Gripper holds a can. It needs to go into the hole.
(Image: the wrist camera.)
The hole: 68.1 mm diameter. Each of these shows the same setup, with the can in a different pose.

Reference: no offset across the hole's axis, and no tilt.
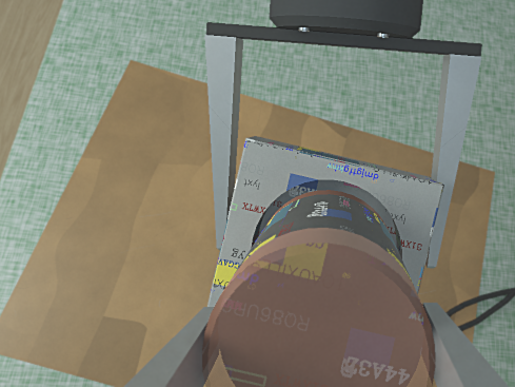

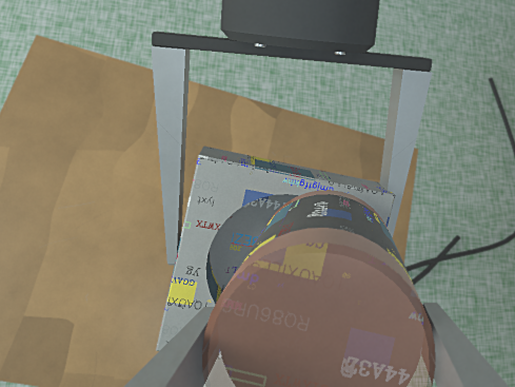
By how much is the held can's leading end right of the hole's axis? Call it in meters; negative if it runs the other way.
+0.0200

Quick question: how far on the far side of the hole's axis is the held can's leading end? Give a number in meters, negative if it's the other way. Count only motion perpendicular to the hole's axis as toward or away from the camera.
-0.0017

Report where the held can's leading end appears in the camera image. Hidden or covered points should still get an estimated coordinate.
(326, 256)

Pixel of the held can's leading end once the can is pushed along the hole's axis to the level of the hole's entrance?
(323, 249)

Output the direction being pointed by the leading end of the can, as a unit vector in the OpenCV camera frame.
[0.00, -0.03, 1.00]

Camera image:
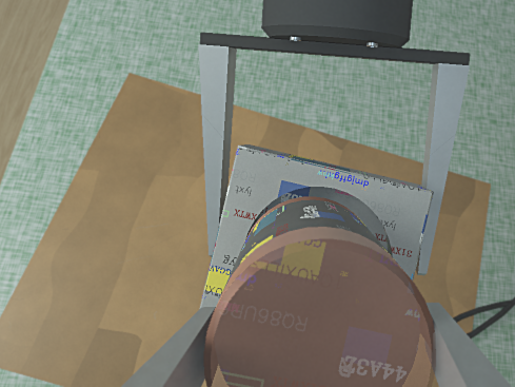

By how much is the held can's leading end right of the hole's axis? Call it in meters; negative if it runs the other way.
-0.0034

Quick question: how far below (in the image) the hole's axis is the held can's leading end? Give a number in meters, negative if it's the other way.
-0.0003

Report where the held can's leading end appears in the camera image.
(309, 263)

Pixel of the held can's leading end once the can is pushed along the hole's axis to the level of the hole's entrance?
(309, 261)

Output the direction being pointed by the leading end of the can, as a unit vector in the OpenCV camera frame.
[-0.09, 0.01, 1.00]
